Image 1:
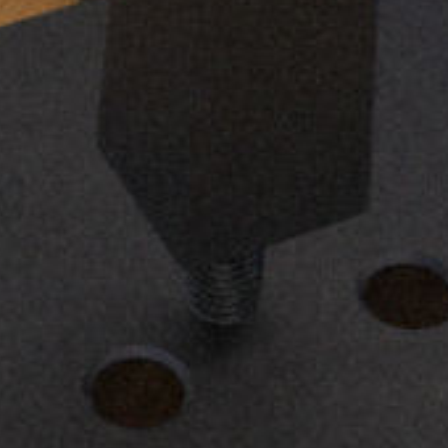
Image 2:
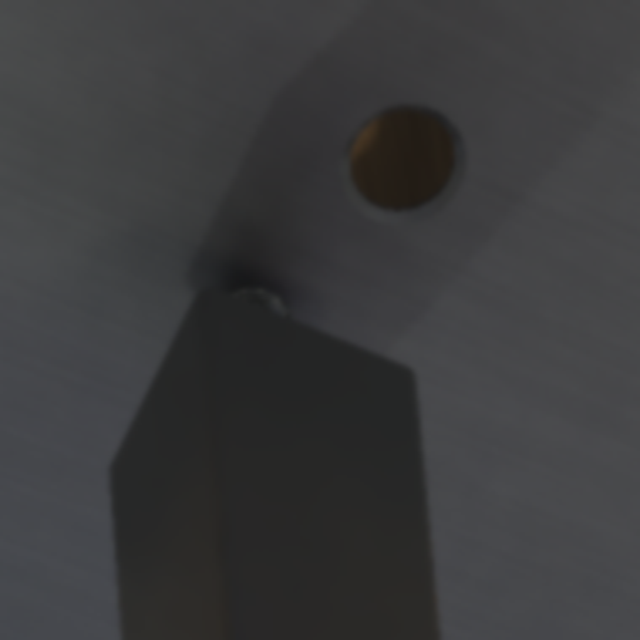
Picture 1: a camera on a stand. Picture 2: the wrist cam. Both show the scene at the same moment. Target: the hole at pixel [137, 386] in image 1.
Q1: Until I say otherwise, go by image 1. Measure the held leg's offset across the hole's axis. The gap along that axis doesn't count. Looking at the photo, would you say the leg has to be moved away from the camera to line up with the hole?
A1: No
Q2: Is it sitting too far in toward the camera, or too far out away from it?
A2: Too far out away from it
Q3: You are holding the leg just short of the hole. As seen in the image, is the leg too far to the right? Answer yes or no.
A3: Yes
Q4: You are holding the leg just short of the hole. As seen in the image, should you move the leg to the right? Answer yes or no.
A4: No
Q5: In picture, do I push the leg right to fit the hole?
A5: No
